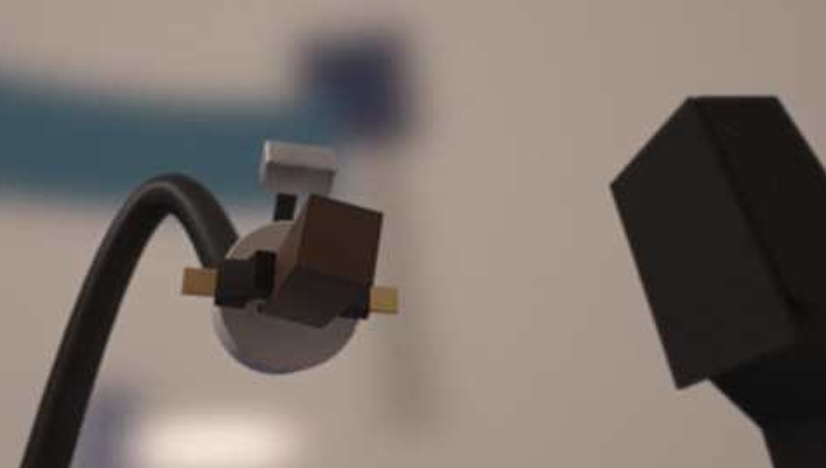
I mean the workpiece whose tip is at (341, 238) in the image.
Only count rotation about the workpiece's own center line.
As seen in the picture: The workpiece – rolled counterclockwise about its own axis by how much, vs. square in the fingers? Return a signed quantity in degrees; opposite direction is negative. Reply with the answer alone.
-10
